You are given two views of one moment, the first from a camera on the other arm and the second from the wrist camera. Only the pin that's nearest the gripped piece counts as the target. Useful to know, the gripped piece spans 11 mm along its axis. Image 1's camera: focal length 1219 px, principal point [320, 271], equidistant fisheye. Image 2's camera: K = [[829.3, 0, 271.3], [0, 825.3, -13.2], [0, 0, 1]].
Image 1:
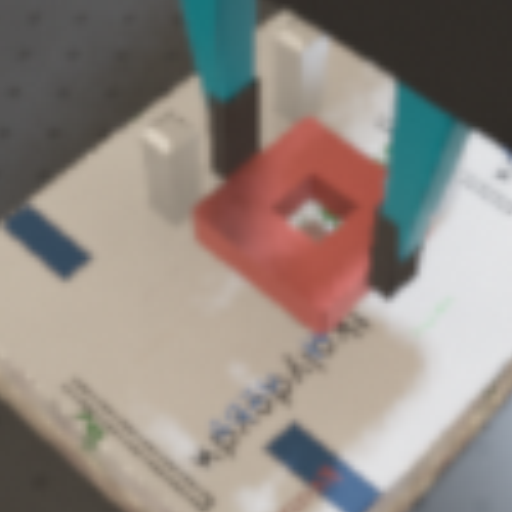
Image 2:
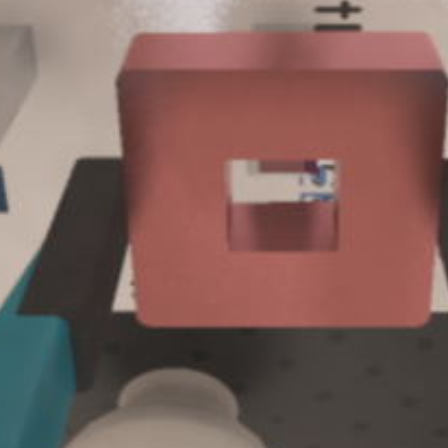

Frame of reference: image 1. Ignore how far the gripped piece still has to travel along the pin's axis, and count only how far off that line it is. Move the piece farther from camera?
Yes

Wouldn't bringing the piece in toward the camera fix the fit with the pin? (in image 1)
No
